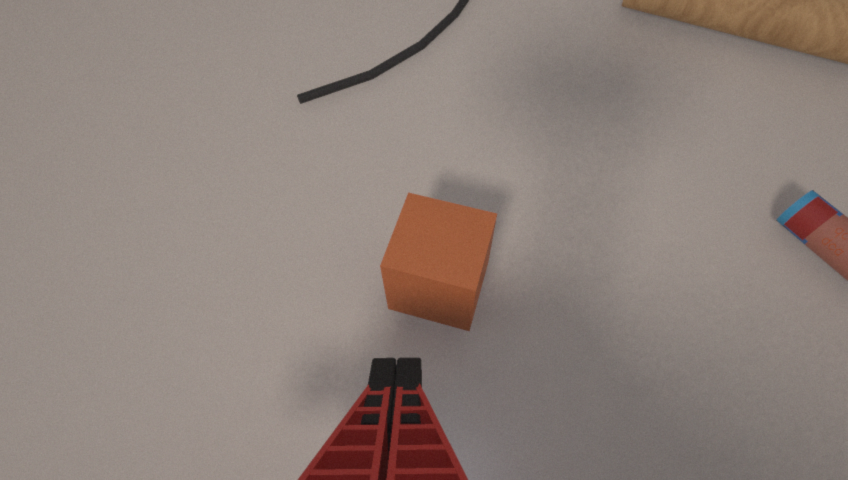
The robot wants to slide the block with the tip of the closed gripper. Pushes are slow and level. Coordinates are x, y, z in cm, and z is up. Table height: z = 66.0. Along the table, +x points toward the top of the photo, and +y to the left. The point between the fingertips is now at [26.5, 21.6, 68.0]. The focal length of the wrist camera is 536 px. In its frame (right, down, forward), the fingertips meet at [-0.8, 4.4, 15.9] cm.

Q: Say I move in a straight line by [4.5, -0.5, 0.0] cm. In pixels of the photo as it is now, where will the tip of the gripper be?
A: [415, 254]

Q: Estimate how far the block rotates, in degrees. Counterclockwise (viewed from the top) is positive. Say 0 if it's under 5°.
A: -21
